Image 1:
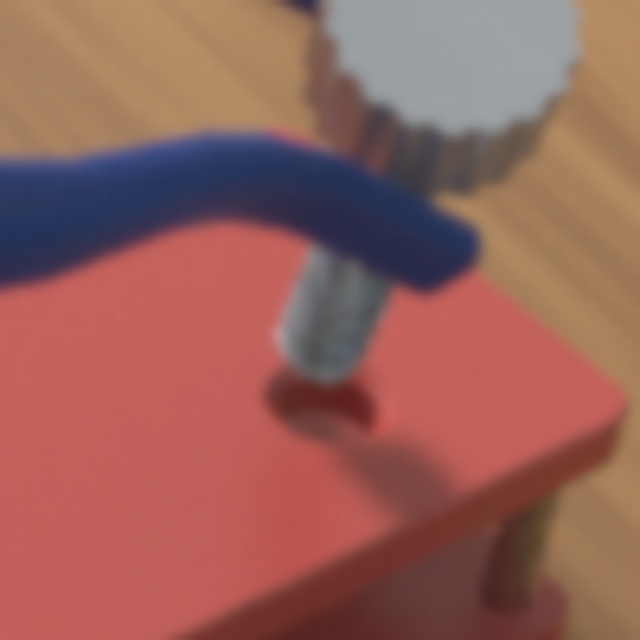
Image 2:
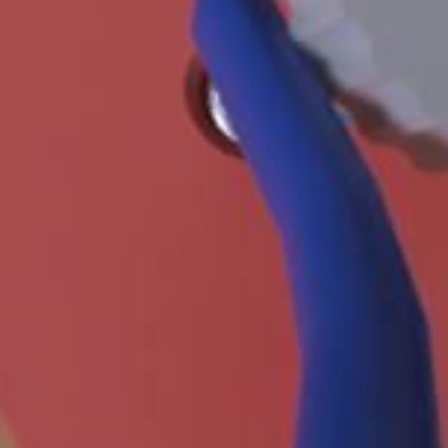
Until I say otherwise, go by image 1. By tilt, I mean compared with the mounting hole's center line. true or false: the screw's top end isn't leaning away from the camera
true
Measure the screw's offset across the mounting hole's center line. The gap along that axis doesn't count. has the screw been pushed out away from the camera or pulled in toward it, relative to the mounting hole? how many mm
pulled in toward the camera, 1 mm
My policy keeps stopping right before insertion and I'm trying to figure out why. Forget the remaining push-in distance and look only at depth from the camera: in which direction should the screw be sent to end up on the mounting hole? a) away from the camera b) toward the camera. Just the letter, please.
a
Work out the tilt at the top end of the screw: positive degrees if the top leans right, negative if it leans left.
+7°
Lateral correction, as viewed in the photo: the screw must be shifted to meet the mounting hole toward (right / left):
Right
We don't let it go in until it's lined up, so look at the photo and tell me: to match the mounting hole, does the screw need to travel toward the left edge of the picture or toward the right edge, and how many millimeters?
Toward the right edge, 2 mm
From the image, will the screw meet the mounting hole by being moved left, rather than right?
No
